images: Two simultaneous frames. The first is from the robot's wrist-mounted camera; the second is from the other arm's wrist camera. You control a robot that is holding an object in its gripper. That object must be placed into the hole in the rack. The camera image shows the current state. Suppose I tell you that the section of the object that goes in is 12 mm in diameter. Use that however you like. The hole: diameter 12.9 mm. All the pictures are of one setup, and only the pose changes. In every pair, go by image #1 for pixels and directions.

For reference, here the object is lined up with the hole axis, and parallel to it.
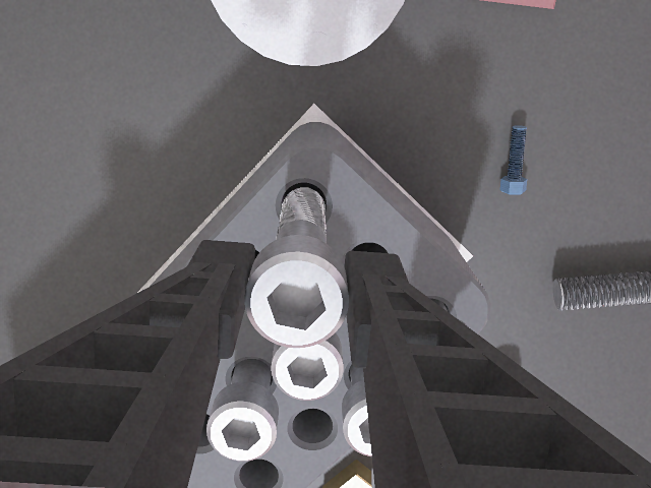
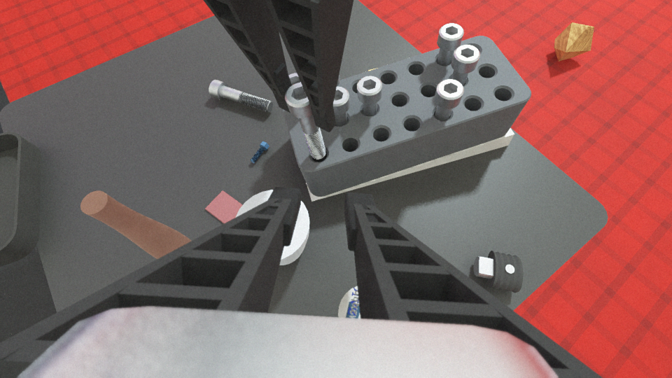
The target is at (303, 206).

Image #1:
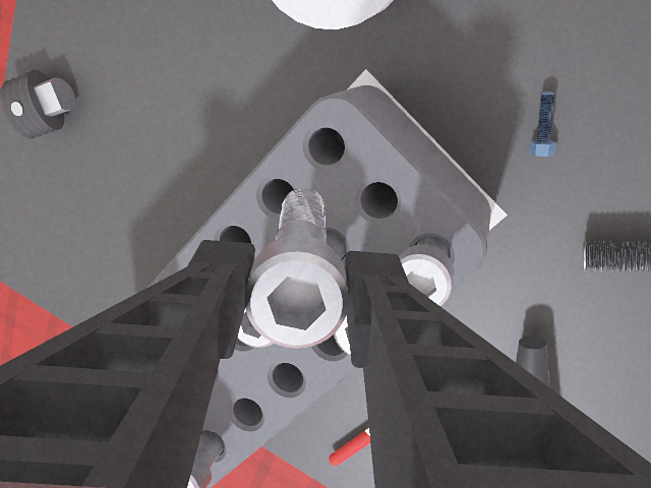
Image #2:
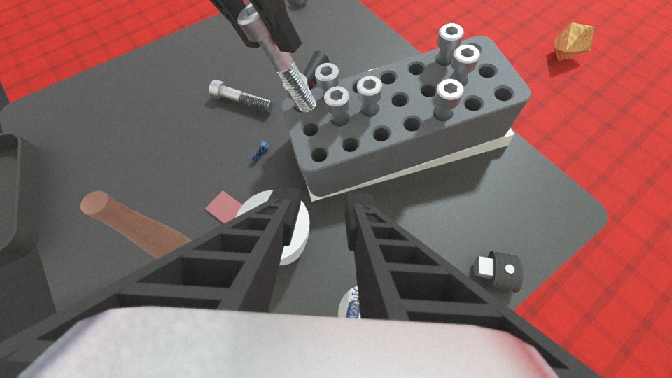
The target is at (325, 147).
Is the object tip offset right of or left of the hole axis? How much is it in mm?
right, 6.0 mm
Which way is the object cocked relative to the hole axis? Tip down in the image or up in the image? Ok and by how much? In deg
0°
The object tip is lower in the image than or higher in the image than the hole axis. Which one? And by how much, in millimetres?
lower, 9.9 mm
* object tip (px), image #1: (303, 207)
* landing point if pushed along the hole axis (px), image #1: (342, 177)

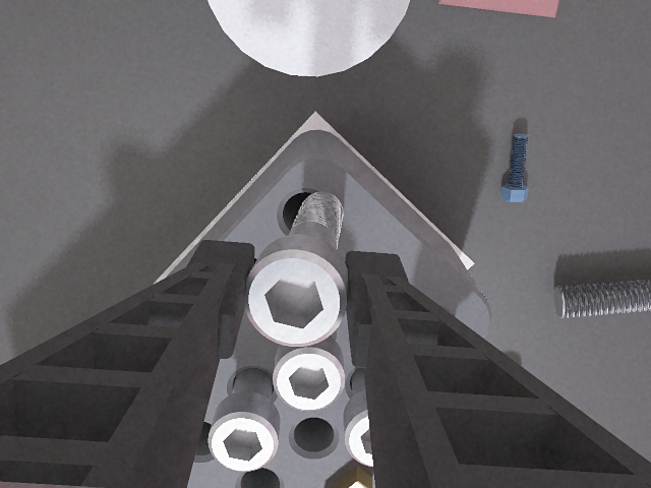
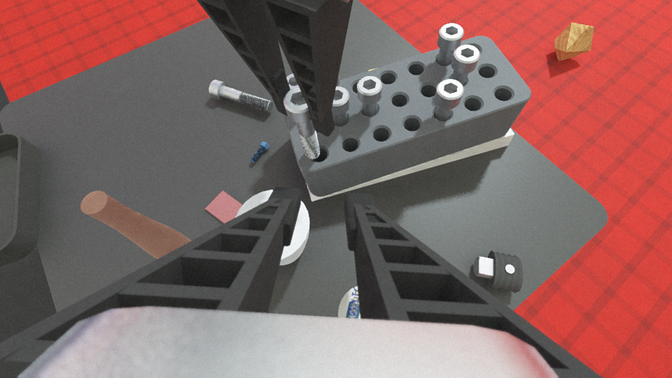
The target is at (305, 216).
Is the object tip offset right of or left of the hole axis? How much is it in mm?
right, 4.7 mm
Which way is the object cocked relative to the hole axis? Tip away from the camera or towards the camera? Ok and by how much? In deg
away, 1°
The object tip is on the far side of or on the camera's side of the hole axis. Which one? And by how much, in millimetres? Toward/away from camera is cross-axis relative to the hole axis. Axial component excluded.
camera's side, 1.6 mm
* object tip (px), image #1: (322, 211)
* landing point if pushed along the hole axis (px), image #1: (322, 210)

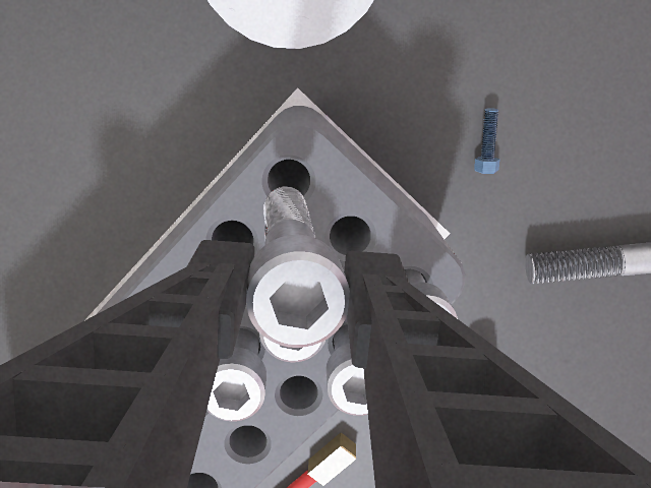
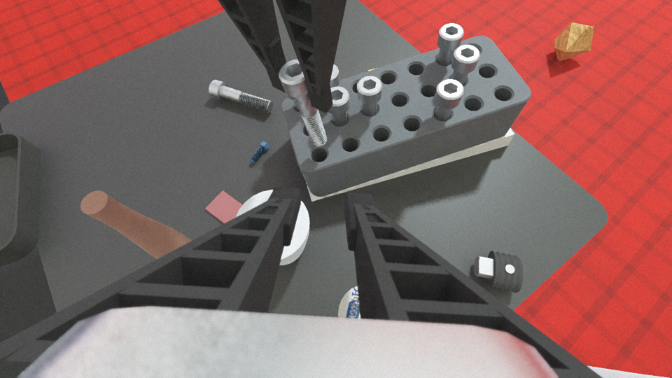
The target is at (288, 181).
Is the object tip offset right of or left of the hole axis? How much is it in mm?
left, 0.8 mm
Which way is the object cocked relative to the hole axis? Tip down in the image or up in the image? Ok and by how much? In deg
0°
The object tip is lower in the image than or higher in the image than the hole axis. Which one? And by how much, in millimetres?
lower, 3.9 mm
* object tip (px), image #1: (285, 206)
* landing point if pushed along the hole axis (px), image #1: (286, 194)
